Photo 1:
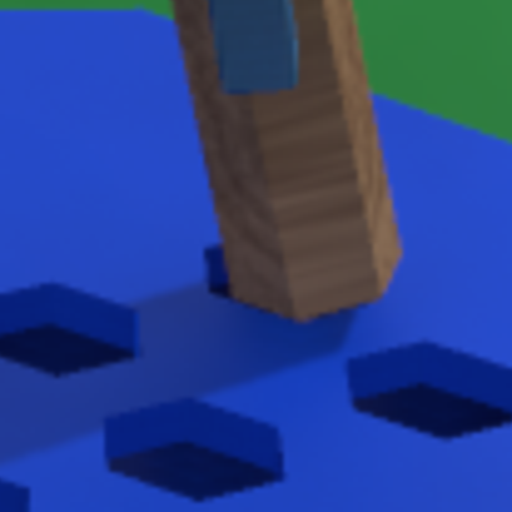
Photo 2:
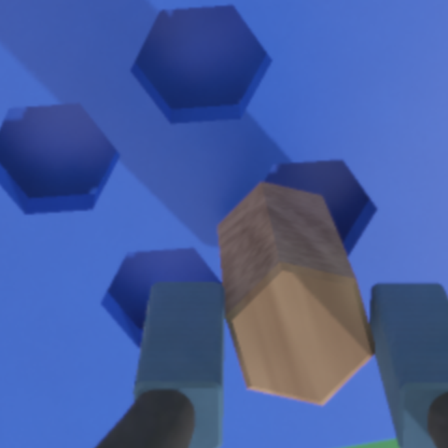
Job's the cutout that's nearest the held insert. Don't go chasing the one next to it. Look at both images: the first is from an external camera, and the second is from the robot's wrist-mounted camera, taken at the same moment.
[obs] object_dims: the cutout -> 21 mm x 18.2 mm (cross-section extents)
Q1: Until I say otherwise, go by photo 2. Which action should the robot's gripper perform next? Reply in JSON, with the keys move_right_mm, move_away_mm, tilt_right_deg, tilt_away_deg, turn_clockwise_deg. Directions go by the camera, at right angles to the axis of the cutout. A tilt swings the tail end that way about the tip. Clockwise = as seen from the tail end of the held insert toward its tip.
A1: {"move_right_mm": 5.6, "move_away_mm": -2.2, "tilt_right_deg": -2, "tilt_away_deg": 14, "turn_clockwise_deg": -18}
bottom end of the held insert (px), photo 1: (318, 282)
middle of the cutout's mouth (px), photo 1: (288, 274)
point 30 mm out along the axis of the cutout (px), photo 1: (306, 30)
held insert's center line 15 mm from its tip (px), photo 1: (294, 161)
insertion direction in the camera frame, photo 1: [0.00, 0.94, 0.34]
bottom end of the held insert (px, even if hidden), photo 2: (277, 238)
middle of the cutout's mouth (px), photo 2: (310, 213)
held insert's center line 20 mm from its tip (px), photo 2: (288, 280)
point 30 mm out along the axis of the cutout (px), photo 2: (331, 325)
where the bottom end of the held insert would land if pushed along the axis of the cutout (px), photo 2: (276, 231)
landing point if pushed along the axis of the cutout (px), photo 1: (317, 299)
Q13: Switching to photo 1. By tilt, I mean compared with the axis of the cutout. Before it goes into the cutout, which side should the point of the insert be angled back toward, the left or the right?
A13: It should be angled back toward the left.
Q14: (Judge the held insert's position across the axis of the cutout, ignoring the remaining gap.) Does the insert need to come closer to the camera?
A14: No.
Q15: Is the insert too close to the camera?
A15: Yes.
